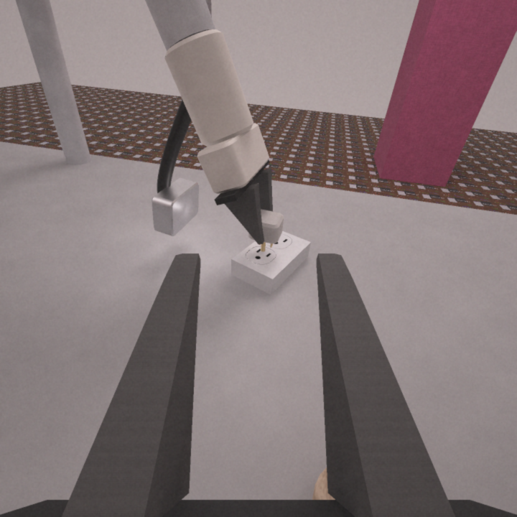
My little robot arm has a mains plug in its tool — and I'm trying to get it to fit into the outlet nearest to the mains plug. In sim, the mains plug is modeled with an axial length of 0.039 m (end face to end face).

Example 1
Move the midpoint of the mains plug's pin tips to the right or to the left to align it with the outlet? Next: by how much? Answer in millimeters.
3 mm left
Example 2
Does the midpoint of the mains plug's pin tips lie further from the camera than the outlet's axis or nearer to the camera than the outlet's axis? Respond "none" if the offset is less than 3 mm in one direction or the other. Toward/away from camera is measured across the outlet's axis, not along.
Further
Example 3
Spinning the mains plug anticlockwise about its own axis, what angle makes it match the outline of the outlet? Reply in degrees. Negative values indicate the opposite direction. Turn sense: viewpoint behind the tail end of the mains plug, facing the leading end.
-16.6
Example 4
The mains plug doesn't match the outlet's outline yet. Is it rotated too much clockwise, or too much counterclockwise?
It's rotated too much counterclockwise.
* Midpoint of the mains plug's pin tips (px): [264, 247]
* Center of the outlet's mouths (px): [260, 255]
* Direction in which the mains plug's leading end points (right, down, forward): [-0.03, 0.77, 0.64]
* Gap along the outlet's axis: 7 mm
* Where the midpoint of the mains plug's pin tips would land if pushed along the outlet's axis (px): [264, 252]
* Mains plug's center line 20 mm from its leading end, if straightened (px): [266, 231]
